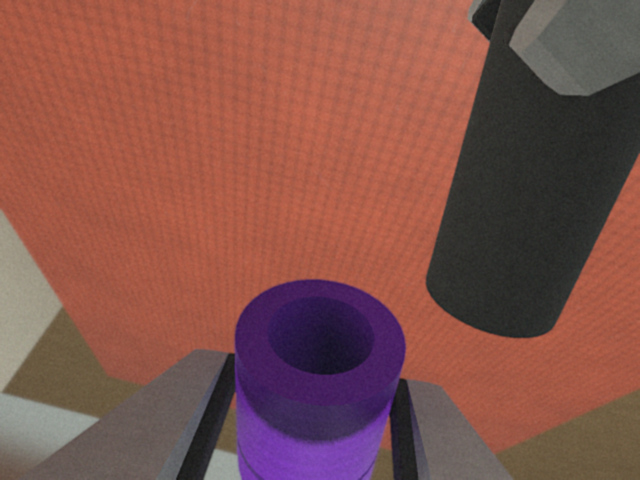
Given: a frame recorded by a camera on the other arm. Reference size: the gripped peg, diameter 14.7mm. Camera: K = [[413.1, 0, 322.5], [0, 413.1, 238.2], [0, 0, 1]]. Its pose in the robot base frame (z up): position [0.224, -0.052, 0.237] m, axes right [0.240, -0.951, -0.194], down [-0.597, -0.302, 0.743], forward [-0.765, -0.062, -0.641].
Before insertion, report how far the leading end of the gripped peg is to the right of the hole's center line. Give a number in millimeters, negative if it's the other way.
19.1
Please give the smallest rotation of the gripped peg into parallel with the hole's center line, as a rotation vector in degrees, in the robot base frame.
[1, -3, 0]
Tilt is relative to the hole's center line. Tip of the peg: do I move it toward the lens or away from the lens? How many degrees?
Away from the lens, 3°
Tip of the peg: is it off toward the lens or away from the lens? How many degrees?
Toward the lens, 3°
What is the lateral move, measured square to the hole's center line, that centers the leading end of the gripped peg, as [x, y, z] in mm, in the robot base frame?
[-4.6, 18.4, -2.3]
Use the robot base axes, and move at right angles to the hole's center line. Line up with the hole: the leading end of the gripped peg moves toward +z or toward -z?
-z
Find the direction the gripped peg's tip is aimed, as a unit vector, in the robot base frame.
[-0.91, -0.19, 0.36]
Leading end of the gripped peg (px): [488, 294]
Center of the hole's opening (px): [321, 331]
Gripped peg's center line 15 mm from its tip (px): [534, 171]
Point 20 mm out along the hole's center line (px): [337, 207]
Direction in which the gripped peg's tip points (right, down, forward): [-0.11, 0.87, 0.48]
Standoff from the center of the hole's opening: 13.4 mm
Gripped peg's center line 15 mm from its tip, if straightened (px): [536, 174]
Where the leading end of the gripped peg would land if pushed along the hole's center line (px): [457, 372]
